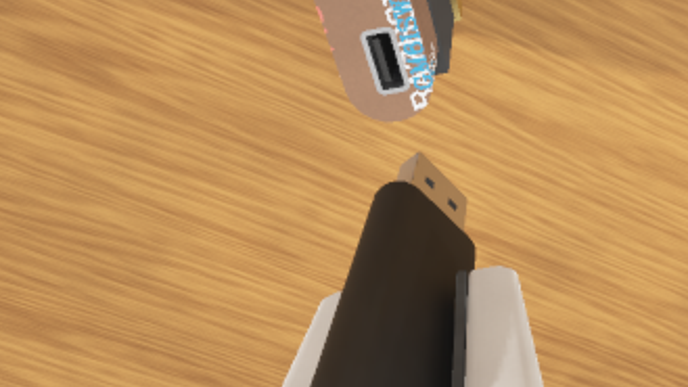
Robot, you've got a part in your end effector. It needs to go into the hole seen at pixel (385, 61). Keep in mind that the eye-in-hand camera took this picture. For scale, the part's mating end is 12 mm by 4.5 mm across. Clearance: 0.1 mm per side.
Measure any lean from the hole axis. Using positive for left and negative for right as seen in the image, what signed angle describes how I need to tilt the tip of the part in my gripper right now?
3°
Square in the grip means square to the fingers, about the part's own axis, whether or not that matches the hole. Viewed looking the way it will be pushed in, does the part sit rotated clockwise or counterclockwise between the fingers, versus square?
counterclockwise
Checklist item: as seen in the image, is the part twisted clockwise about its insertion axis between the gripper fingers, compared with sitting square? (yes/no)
No
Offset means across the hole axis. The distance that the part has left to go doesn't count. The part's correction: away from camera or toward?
Toward the camera.
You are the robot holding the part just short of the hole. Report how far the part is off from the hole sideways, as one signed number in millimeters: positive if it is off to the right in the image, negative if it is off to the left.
+13 mm
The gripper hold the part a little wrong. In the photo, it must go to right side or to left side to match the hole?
Left side
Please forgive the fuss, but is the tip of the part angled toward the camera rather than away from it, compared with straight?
No
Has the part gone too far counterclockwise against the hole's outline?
Yes
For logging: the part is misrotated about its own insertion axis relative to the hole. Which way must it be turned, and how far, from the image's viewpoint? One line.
clockwise 29 degrees
